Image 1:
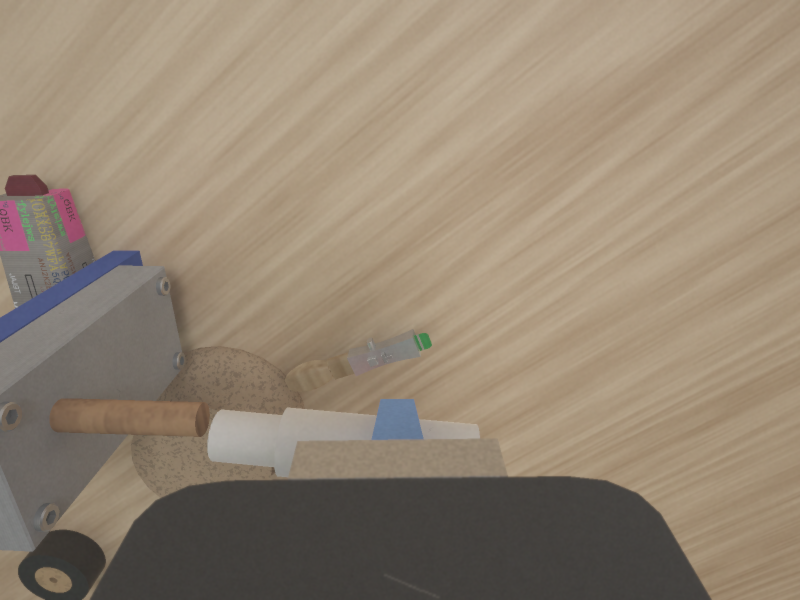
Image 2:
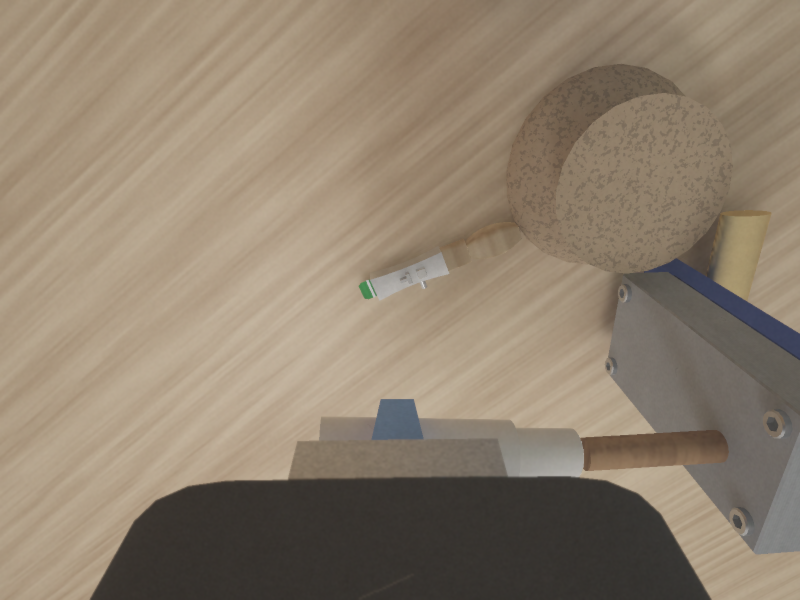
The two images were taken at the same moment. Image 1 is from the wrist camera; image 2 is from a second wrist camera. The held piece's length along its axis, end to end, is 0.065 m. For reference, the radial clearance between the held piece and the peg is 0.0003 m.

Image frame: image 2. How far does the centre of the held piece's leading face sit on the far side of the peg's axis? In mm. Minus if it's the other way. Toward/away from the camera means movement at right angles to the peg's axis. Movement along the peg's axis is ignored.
-3.7
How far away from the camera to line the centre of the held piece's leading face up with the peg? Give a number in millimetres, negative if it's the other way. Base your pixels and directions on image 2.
3.7
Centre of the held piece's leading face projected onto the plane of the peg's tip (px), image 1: [200, 434]
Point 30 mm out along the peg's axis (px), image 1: [318, 422]
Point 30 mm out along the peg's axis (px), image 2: [473, 460]
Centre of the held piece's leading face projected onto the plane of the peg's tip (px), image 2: [589, 452]
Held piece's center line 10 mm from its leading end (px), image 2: [536, 453]
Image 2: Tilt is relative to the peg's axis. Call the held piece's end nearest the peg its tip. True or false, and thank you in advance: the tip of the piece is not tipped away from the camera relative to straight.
False
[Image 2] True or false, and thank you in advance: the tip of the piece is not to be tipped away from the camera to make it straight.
True
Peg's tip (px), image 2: [583, 454]
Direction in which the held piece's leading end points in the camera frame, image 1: [-1.00, -0.09, 0.02]
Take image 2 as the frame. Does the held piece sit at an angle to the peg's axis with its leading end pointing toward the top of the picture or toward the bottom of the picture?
Down
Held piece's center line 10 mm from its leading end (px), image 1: [255, 438]
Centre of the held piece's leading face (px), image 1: [216, 435]
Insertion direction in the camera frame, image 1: [-1.00, -0.02, 0.05]
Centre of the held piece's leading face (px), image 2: [573, 453]
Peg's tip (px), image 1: [202, 419]
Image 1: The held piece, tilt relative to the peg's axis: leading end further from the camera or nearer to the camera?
Nearer
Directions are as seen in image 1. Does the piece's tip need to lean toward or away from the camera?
It needs to lean away from the camera.
